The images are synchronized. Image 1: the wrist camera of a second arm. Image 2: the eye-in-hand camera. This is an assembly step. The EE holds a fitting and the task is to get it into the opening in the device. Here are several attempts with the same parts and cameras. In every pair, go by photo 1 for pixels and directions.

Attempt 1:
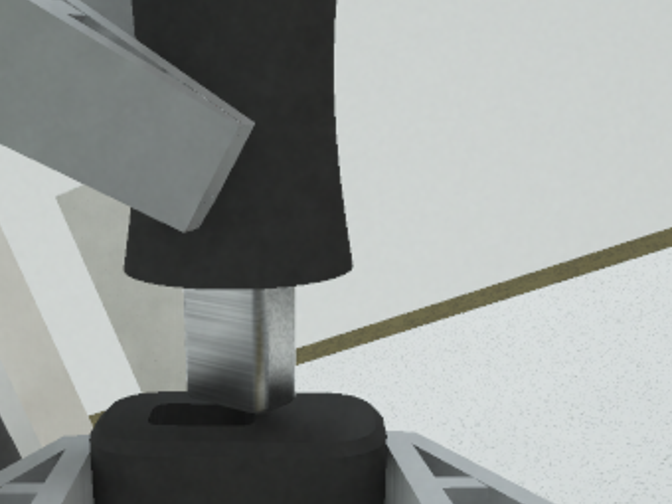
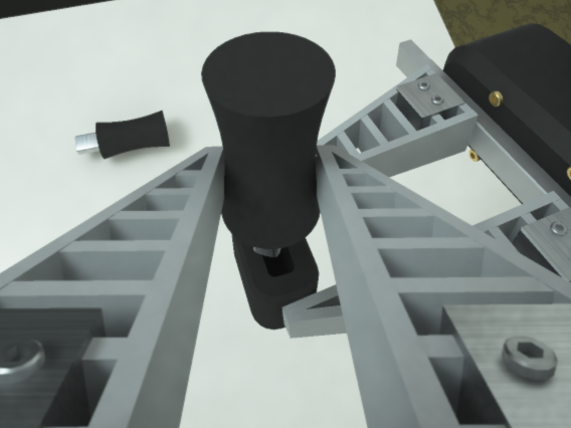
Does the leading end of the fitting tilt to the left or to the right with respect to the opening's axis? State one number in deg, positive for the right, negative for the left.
0
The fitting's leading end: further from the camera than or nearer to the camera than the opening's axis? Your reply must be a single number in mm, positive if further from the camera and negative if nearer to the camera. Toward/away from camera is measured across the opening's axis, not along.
-0.3
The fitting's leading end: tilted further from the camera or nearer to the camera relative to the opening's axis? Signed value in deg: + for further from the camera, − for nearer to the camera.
0
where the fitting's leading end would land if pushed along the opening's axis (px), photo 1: x=240, y=414
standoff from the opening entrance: 2.0 mm

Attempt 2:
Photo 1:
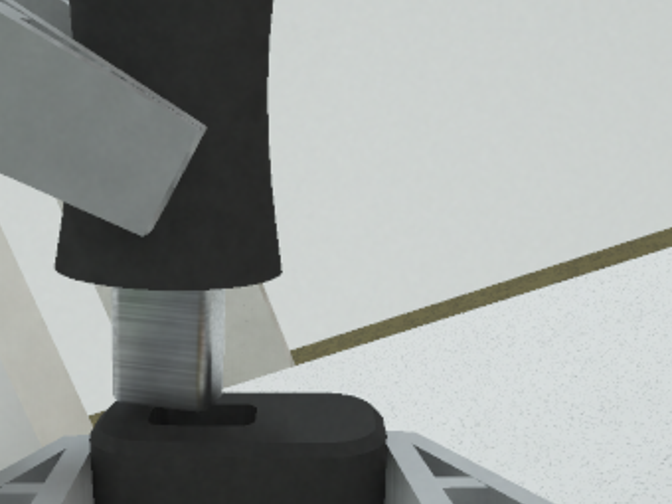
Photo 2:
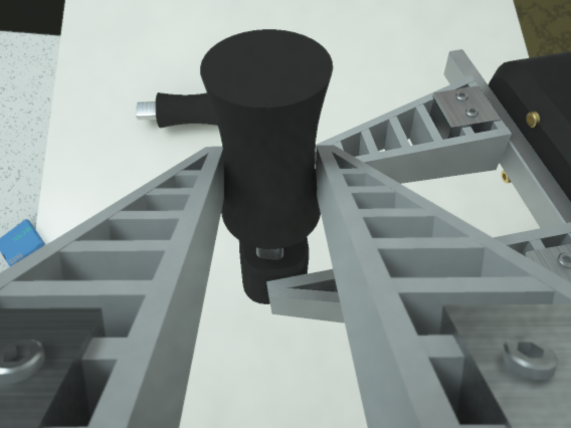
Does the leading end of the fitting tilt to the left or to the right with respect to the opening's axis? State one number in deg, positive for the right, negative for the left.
-3
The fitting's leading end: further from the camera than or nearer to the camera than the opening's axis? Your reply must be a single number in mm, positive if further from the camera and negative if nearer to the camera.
0.8
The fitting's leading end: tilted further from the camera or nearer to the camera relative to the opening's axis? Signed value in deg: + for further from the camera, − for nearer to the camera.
0
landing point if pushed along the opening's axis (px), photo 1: x=168, y=413
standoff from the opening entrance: 1.9 mm

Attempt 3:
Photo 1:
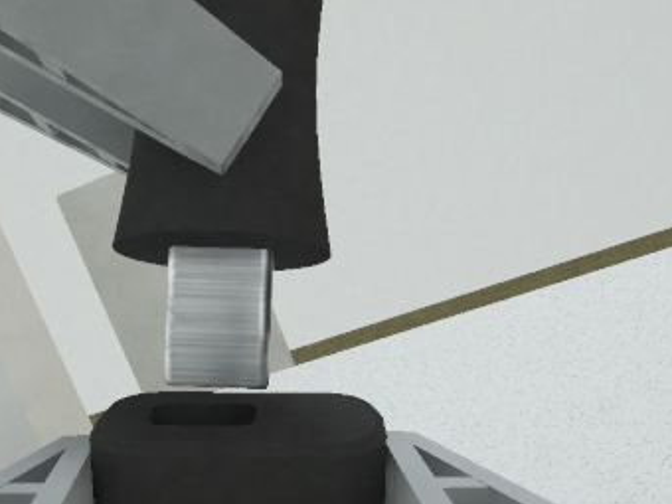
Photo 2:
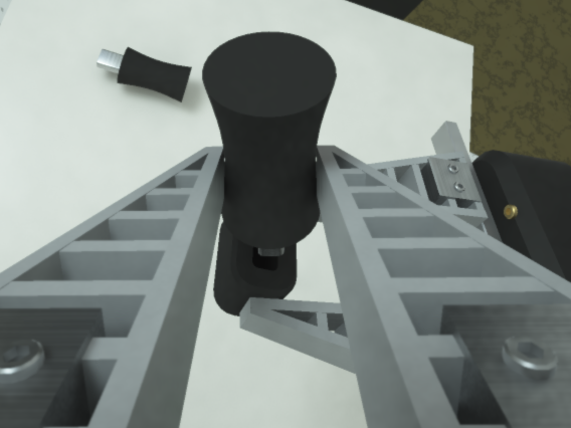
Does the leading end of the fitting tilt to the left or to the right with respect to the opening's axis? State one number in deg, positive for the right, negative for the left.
-4
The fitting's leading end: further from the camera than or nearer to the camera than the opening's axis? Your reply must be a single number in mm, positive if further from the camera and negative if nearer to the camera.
-0.4
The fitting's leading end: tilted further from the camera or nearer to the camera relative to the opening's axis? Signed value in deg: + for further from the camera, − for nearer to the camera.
-21
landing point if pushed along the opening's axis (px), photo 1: x=217, y=415
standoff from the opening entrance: 3.5 mm
